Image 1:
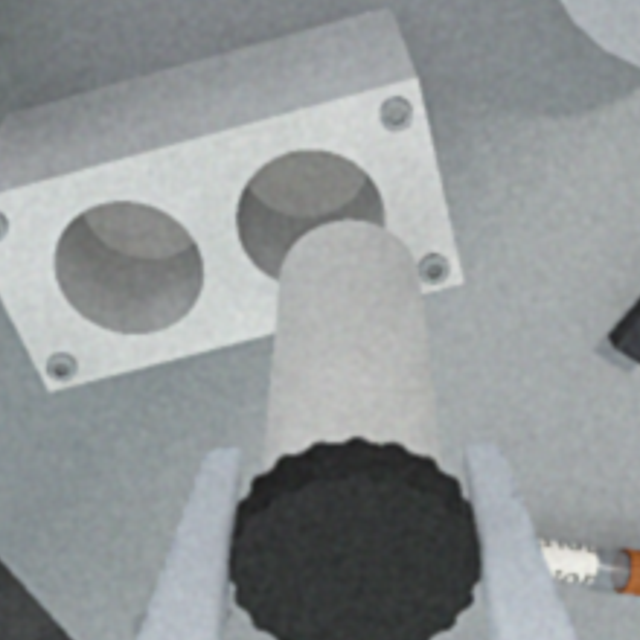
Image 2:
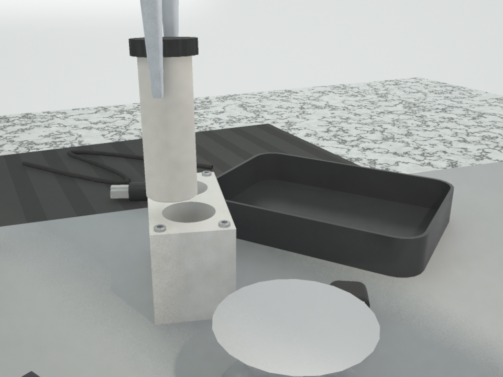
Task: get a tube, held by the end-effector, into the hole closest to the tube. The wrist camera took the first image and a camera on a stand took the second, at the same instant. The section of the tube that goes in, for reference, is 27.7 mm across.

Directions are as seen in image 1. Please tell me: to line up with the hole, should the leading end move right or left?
left
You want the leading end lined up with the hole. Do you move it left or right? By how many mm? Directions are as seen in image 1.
6.3 mm left
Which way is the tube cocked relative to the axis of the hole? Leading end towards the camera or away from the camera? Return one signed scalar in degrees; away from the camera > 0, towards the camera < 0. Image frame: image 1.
-1.1
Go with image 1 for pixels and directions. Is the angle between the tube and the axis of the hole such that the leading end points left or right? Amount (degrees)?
3.3° right
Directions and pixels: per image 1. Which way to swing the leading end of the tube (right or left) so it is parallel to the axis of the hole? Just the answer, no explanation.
left
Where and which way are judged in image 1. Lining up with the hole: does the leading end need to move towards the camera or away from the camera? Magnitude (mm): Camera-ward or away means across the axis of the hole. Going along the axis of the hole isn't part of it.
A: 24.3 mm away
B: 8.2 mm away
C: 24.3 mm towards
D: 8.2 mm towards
D
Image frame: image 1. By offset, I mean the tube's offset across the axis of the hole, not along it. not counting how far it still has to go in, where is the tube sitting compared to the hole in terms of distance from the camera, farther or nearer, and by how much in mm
farther, 8.2 mm
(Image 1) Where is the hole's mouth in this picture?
(311, 221)
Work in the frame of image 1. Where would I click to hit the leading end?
(349, 282)
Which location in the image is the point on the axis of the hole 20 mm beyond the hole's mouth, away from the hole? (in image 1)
(315, 265)
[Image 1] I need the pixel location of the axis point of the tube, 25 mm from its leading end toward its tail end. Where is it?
(351, 349)
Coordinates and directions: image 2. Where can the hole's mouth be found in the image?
(188, 211)
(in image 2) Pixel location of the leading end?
(172, 195)
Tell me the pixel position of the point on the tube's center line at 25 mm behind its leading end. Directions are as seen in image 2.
(169, 150)
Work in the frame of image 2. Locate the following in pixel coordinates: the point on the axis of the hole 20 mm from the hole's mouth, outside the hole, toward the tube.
(187, 178)
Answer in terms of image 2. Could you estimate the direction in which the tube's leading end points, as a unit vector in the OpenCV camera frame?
[0.01, 0.95, 0.30]
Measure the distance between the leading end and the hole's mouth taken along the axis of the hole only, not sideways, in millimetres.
12.5
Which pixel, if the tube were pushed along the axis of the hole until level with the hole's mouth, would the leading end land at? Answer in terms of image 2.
(173, 216)
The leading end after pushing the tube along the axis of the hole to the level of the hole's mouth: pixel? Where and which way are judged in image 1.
(345, 255)
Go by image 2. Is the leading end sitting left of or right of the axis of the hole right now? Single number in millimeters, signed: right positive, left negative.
-8.8
